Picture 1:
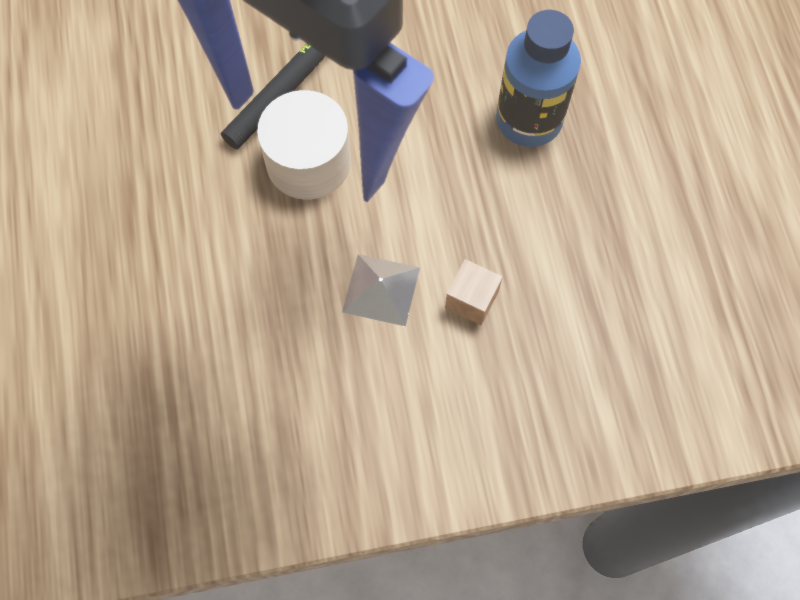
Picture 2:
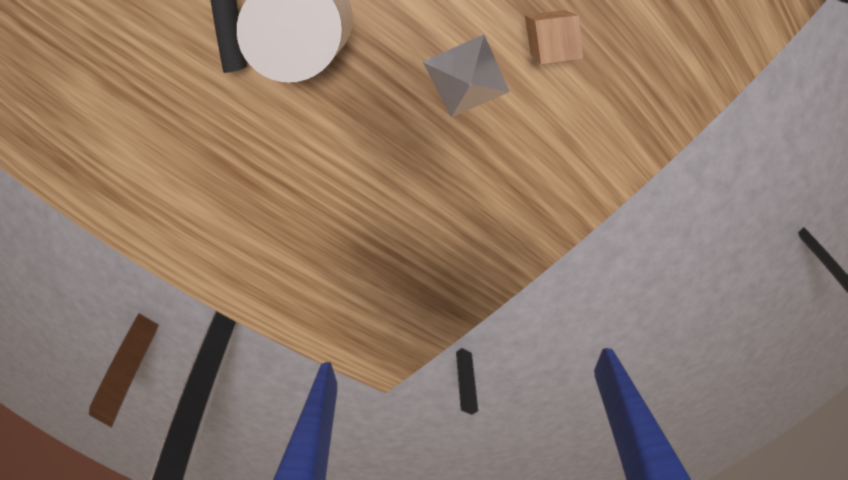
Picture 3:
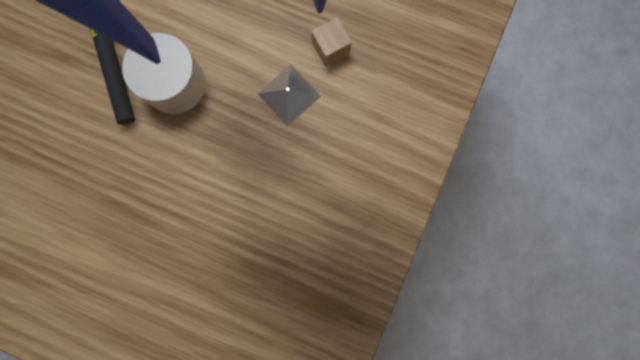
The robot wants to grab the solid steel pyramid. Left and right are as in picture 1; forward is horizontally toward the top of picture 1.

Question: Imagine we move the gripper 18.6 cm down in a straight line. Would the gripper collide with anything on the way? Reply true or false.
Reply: false
